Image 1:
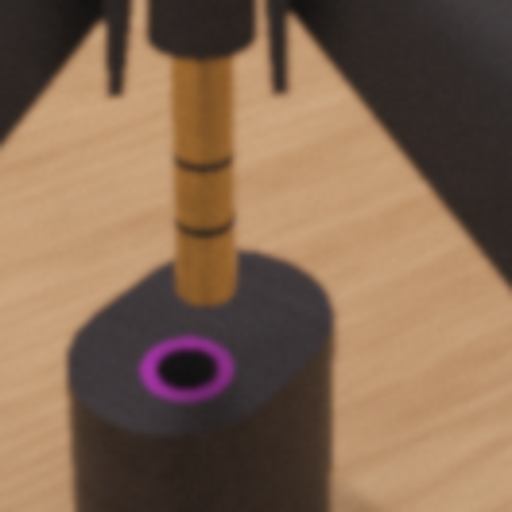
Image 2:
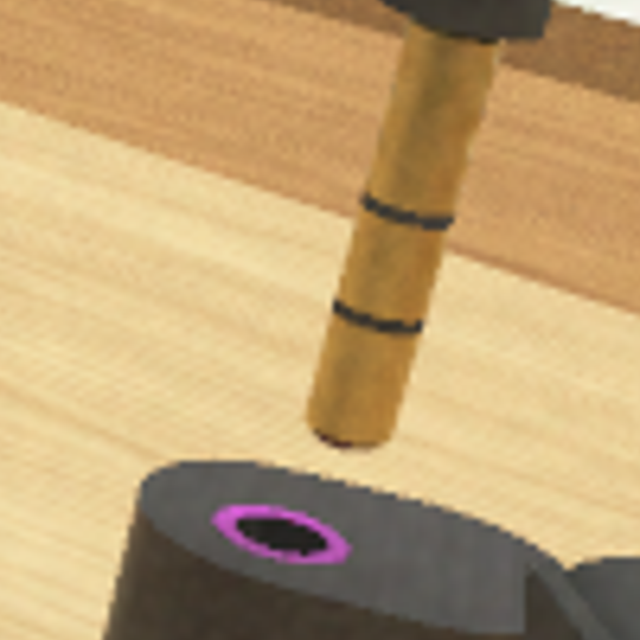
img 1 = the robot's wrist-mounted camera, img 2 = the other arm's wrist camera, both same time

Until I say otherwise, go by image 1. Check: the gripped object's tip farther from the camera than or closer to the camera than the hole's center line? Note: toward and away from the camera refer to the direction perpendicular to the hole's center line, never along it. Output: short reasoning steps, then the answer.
Image 1: tip at (206,293), hole at (187,369)
Image 2: tip at (344,439), hole at (281,534)
Let g be the gap along the axis, d the offset away from image 1's camera, and s the offset to the right in image 1
s ≈ 2.1 mm
In image 1 it looks 7.3 mm out along the axis: 0.77 g + 0.63 d - 0.01 s = 7.3
In image 2 it looks 2.5 mm across the axis (right is positive): 0.76 d + 0.65 s = 2.5
Solving: g = 8.3 mm, d = 1.5 mm
So: farther
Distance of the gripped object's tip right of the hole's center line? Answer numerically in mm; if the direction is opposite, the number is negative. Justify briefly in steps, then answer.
Tip at (206,293), hole at (187,369)
Gap along the axis ≈ 8.2 mm
Pushed straight in, it lands at (207,359)
Its miss has a component of 20.0 px right
Scale that way ≈ 9.38 px/mm
Offset = 20.0 / 9.38 = 2.1 mm
So: 2.1
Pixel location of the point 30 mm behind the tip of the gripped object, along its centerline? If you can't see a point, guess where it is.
(201,35)
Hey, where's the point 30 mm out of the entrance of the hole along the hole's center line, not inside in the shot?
(181,117)
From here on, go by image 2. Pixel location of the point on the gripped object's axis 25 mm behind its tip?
(440,90)
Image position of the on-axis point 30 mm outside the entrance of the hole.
(391,126)
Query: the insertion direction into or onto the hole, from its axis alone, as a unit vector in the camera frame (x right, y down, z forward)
[-0.19, 0.88, 0.43]
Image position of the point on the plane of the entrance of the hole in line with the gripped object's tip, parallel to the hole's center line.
(315,547)
